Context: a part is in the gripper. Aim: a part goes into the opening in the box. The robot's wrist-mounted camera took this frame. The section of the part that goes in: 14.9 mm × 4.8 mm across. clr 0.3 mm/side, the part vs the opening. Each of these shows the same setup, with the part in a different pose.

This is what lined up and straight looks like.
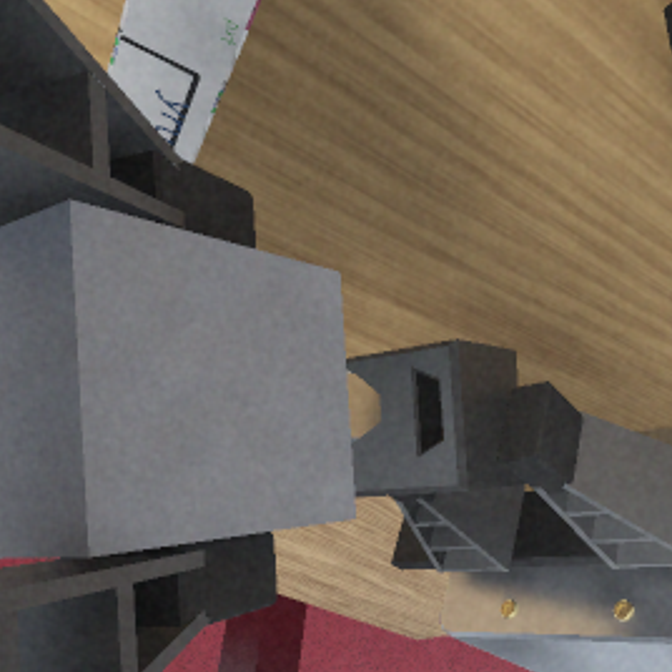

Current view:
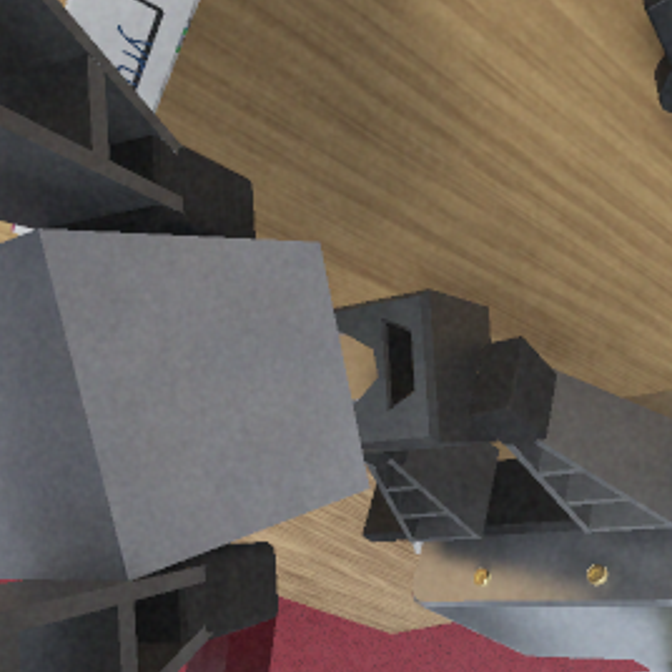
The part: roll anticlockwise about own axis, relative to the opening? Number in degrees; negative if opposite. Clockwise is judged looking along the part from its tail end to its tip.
0
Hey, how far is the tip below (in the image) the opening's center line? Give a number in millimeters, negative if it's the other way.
1.0
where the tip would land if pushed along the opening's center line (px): x=410, y=369

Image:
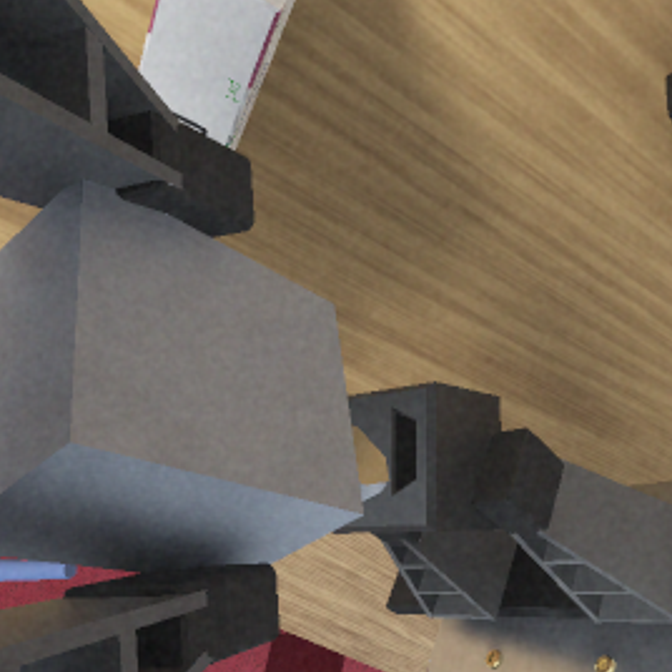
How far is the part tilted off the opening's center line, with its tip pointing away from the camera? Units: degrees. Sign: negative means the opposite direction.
-1
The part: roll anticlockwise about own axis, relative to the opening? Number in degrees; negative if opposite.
21
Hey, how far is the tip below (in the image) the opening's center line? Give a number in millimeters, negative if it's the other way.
4.1
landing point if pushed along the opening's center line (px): x=439, y=475
